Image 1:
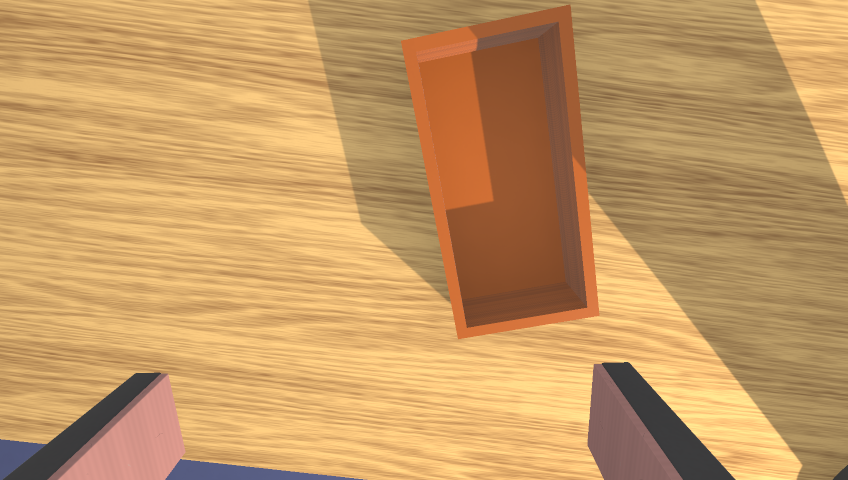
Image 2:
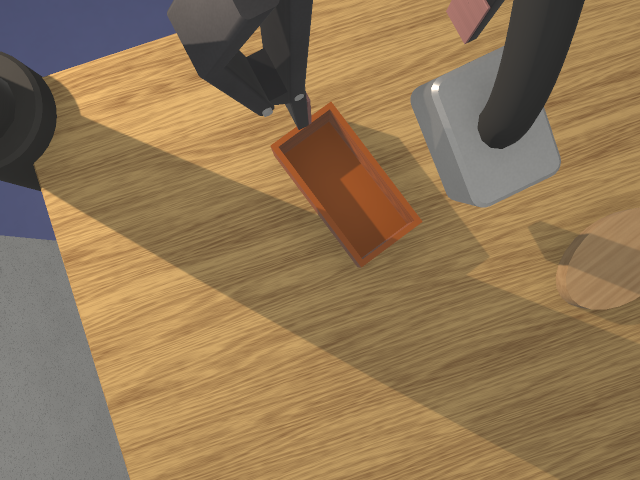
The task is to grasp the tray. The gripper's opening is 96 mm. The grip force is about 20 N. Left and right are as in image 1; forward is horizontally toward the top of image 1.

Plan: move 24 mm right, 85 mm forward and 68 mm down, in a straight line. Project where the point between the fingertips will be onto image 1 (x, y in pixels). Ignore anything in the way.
(471, 58)

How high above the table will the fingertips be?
19 mm

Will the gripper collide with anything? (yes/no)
no

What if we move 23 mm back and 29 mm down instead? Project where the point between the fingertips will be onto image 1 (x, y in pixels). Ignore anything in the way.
(393, 412)

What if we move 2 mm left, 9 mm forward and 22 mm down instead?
(382, 328)
